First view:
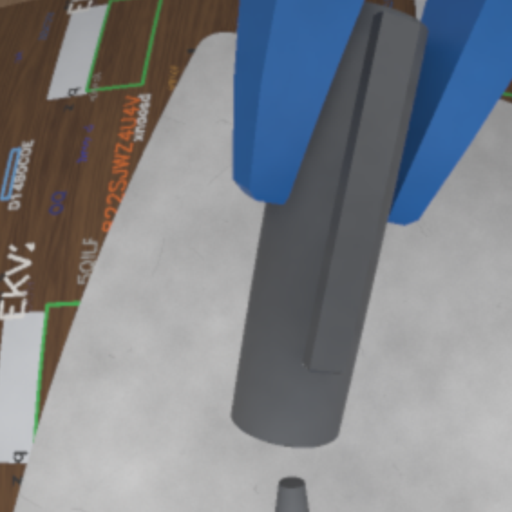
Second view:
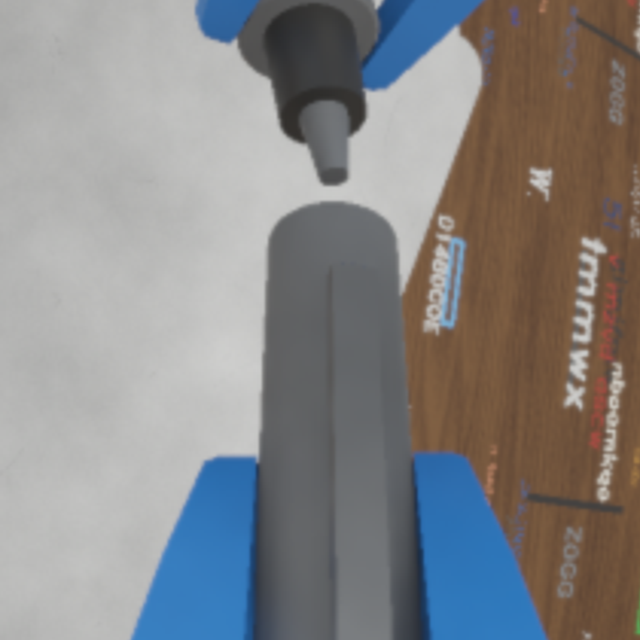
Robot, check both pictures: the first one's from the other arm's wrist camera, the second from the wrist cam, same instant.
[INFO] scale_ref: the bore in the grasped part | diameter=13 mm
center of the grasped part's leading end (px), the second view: x=332, y=245

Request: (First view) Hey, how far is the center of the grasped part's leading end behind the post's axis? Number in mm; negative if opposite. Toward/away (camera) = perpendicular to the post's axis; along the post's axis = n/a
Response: 3.8

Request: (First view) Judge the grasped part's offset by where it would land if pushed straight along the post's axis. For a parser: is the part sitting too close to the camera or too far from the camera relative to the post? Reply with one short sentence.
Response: It is too far from the camera.
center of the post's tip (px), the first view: x=291, y=482
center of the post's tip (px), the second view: x=334, y=176

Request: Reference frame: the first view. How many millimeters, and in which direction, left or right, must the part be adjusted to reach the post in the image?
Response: 0.9 mm, right
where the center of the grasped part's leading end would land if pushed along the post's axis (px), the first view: x=285, y=471

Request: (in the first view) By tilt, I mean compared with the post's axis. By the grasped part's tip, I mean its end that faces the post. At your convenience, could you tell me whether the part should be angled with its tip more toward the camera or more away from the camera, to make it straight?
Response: Toward
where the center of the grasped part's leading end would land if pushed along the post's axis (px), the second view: x=324, y=196
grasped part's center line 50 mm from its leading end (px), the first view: x=356, y=64
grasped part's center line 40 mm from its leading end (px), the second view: x=336, y=553
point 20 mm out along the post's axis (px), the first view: x=290, y=342

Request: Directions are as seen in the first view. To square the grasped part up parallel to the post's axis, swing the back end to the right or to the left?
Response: left
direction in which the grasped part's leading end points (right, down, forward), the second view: [-0.01, -0.77, 0.63]
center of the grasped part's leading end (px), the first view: x=284, y=423
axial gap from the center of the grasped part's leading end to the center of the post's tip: 7.4 mm

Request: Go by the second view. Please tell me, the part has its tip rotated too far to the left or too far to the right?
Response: Too far to the right.

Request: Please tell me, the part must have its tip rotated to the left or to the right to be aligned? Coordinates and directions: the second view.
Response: To the left.

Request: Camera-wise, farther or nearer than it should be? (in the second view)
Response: Farther

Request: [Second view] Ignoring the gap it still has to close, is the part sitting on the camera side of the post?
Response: No
